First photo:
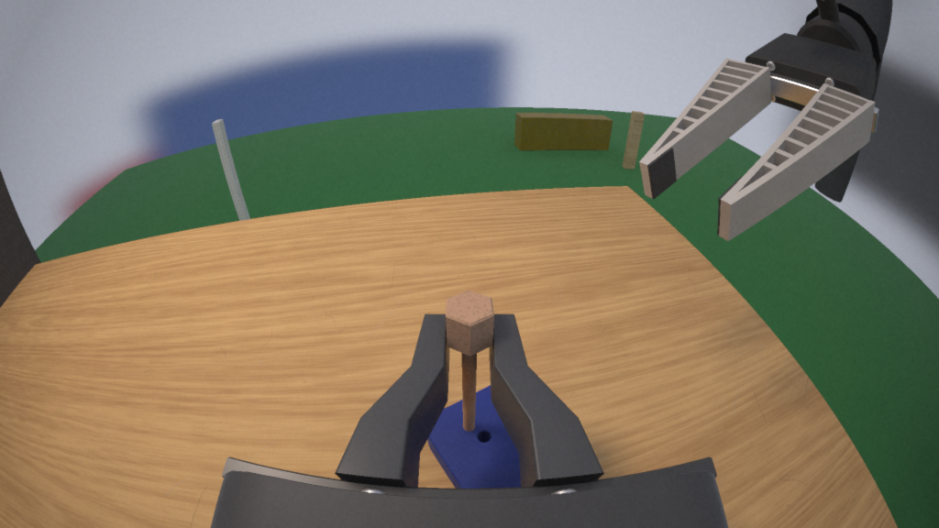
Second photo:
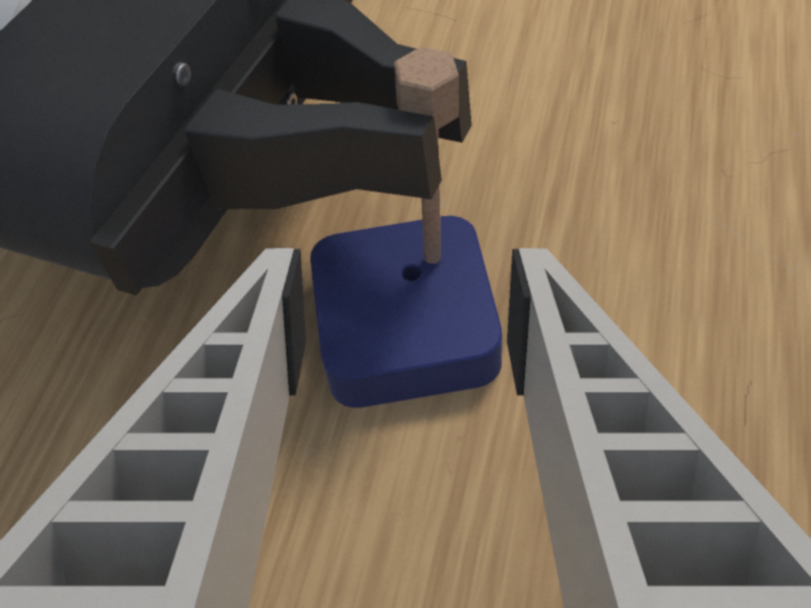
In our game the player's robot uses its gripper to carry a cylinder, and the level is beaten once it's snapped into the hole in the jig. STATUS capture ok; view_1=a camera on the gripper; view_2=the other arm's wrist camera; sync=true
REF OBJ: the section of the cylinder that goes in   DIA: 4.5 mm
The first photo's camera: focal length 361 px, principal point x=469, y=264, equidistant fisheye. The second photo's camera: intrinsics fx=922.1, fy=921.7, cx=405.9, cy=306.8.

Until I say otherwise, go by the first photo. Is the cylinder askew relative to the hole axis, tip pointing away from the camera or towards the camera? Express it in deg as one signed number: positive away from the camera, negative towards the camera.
-2
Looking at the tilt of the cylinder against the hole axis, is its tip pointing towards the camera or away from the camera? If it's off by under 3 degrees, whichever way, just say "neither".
neither
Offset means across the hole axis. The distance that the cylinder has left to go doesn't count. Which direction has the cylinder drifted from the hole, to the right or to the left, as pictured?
It has drifted to the left.
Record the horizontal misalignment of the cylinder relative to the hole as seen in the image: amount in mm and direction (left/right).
6 mm left
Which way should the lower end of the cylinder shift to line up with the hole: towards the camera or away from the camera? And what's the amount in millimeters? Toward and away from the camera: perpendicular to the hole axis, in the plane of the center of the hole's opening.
Towards, 3 mm
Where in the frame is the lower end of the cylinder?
x=469, y=426
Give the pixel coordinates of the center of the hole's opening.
x=484, y=436
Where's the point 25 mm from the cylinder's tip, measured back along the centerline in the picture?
x=469, y=389
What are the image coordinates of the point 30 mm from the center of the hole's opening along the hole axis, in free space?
x=487, y=395
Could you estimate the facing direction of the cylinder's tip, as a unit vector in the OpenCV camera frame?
[0.00, 0.82, 0.57]
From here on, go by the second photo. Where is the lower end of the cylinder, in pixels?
x=432, y=256
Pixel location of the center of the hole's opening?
x=411, y=272
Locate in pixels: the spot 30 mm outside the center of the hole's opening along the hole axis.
x=402, y=192
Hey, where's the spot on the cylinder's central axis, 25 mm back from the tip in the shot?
x=430, y=191
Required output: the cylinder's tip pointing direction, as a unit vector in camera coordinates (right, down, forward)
[0.04, 0.59, 0.81]
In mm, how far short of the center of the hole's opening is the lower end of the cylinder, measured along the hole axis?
1 mm
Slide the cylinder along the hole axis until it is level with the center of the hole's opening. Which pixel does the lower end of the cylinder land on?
x=432, y=260
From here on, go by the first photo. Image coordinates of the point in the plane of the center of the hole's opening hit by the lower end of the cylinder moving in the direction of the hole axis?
x=469, y=428
